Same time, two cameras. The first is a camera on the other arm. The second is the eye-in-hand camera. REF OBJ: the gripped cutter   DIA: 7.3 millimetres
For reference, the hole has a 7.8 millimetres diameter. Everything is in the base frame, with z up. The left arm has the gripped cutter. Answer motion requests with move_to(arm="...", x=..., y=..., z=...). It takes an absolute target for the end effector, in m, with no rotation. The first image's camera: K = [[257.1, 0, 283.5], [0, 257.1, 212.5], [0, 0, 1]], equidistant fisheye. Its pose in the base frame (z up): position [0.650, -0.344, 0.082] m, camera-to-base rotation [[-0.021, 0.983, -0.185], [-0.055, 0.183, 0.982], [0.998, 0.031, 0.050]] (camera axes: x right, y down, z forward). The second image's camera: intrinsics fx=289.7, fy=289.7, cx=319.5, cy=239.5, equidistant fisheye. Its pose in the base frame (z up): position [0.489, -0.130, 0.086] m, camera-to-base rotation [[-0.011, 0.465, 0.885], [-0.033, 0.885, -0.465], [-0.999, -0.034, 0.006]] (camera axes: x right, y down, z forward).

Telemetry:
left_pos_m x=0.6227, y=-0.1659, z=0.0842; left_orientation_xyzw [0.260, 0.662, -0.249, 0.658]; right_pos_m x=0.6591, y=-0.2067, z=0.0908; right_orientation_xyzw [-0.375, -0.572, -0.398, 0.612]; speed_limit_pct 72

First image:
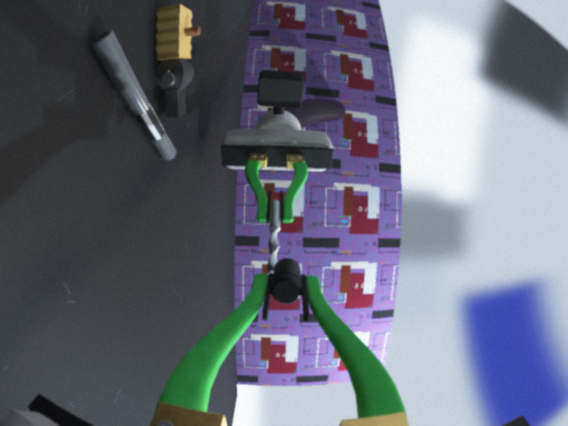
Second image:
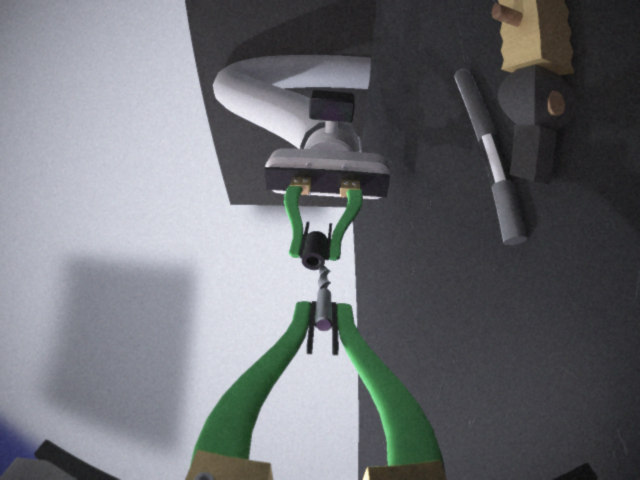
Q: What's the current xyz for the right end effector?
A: x=0.6591, y=-0.2067, z=0.0908
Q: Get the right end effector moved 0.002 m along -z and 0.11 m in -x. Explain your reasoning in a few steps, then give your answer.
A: Now at x=0.6591, y=-0.2067, z=0.0908
Move by x=-0.1100, y=0.0000, z=-0.0020
x: 0.6591 - 0.1100 = 0.5491
y: -0.2067 + 0.0000 = -0.2067
z: 0.0908 - 0.0020 = 0.0888
Final answer: move_to(arm="right", x=0.5491, y=-0.2067, z=0.0888)
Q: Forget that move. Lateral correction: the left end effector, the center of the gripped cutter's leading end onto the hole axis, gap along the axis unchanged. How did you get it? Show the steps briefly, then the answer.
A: Now at x=0.6227, y=-0.1659, z=0.0842
Move by x=-0.0025, y=-0.0016, z=0.0077
x: 0.6227 - 0.0025 = 0.6202
y: -0.1659 - 0.0016 = -0.1675
z: 0.0842 + 0.0077 = 0.0919
Final answer: move_to(arm="left", x=0.6202, y=-0.1675, z=0.0919)
